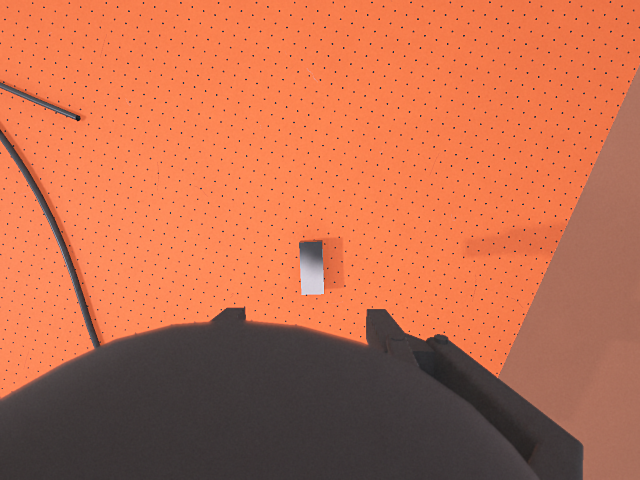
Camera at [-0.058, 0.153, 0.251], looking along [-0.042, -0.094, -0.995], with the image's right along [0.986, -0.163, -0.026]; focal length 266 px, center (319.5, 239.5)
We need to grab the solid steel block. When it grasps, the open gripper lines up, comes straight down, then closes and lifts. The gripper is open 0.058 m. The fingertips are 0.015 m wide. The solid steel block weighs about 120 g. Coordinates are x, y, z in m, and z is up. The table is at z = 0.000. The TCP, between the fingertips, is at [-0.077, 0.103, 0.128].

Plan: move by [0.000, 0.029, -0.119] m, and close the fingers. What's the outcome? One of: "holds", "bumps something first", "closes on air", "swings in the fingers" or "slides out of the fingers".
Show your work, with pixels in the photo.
Open fingertips: [278, 239] and [342, 239]
Their height above the table: 0.009 m
Way in: clear.
The fingers overlap it by 0.006 m from their tips.
Width at the pads: 0.020 m
Once gripped, the pads press on it head-on.
Weight: about 120 g
Center of mass: [312, 266], 0.022 m horizontally from the middle of where it's gripped
The pads can hold that.
Answer: holds
